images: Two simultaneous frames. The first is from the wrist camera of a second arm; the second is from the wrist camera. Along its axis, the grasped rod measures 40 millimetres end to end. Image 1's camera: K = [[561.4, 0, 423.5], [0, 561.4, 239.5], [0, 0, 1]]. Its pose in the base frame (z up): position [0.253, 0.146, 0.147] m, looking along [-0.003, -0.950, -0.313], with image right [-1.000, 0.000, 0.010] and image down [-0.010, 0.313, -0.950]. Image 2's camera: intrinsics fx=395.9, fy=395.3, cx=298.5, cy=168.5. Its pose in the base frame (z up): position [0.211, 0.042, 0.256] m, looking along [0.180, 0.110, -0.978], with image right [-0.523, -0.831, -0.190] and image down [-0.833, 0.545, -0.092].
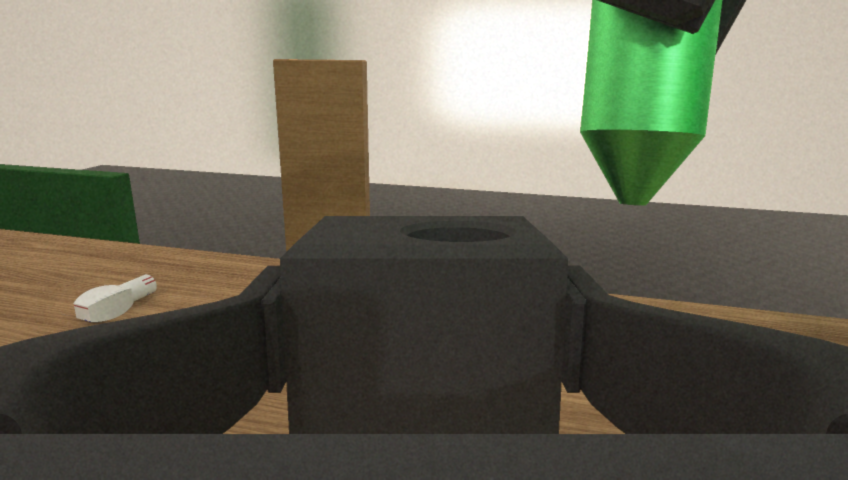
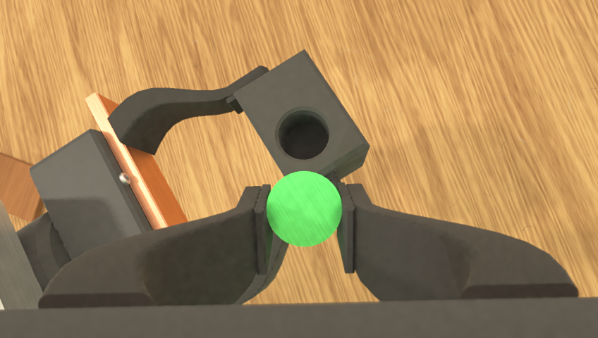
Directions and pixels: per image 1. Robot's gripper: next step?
Tilt the grasped rod's rear end 2.4° to the left and 4.0° nearer to the camera, pivoting on its tip. Shift the grasped rod 28 mm to the left and 9 mm further from the camera. Then guide it straight in.

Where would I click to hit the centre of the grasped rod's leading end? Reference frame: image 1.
(632, 204)

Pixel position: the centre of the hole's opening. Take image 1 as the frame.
(458, 230)

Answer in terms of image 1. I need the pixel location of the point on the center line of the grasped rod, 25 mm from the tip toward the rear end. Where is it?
(651, 32)

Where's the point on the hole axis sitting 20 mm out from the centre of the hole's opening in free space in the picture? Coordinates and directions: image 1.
(459, 115)

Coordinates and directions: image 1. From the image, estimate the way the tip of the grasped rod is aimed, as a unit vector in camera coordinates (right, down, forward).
[-0.06, 0.99, 0.14]

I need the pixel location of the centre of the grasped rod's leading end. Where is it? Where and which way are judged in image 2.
(304, 214)

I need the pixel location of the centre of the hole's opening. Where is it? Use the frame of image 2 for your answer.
(303, 133)

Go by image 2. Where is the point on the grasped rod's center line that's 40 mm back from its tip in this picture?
(304, 208)

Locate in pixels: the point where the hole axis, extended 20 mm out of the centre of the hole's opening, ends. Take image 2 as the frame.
(297, 117)

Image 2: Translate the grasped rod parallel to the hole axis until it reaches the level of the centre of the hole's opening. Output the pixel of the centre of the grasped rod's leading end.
(305, 215)

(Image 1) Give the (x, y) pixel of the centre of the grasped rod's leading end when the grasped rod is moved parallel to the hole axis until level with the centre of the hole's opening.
(629, 247)
